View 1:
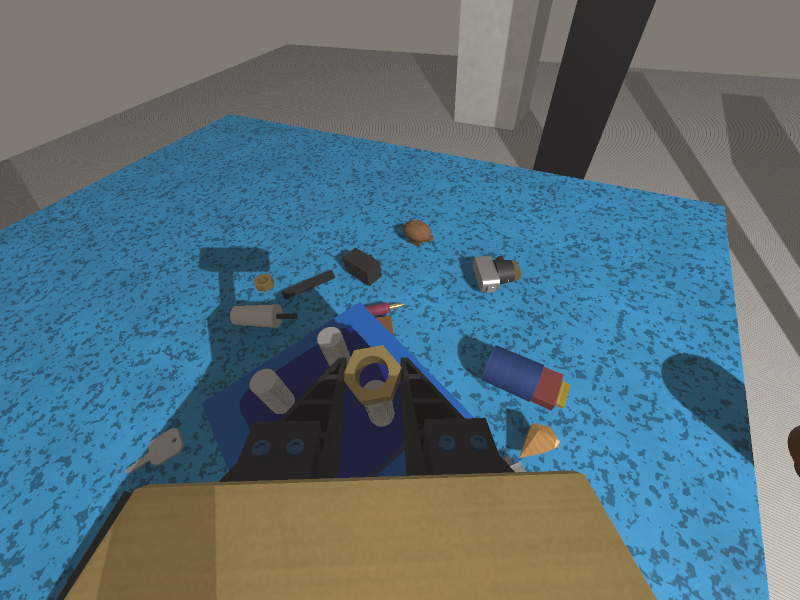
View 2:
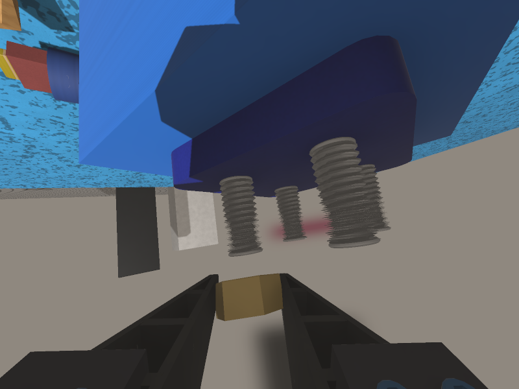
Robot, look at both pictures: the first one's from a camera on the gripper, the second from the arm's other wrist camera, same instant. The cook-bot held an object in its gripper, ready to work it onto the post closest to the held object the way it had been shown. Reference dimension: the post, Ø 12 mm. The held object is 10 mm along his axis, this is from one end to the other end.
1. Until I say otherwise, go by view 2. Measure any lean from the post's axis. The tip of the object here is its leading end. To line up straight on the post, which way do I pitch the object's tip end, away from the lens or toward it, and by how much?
Toward the lens, 13°
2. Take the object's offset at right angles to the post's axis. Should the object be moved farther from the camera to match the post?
No
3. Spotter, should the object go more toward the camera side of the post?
Yes
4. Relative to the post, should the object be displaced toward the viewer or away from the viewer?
Toward the viewer
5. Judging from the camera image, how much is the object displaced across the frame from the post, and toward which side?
0.9 mm toward the left
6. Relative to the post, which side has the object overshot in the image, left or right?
Left
